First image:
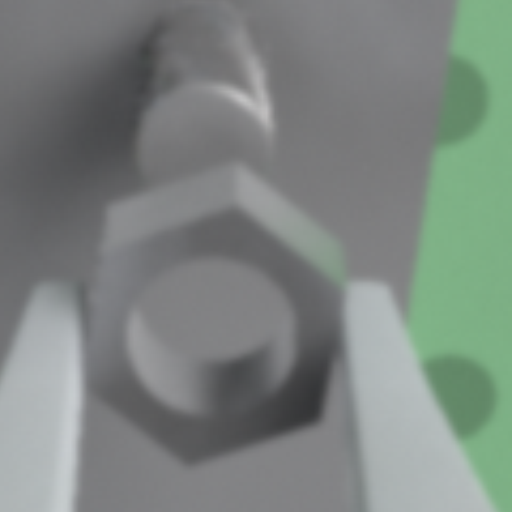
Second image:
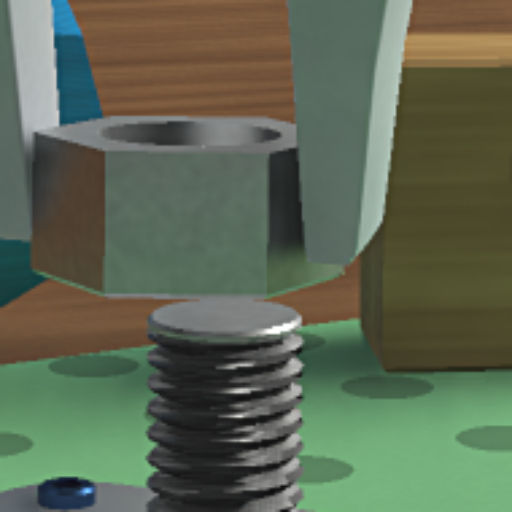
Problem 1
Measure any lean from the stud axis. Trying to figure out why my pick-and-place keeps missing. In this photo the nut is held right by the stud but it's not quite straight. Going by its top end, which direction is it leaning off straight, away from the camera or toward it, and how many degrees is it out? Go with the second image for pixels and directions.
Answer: Away from the camera, 2.7°
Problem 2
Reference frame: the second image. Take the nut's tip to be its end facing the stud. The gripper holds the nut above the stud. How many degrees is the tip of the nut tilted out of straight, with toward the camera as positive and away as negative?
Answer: +2.7°
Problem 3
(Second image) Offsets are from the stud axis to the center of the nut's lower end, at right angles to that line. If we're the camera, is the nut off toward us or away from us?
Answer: toward us
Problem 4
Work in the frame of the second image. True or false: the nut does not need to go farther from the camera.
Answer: False
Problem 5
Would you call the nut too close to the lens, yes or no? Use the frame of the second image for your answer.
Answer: Yes
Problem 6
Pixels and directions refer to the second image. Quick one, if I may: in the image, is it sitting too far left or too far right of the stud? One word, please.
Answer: left
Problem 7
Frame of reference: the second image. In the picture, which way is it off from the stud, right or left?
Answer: left
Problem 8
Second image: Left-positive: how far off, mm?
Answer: 2 mm
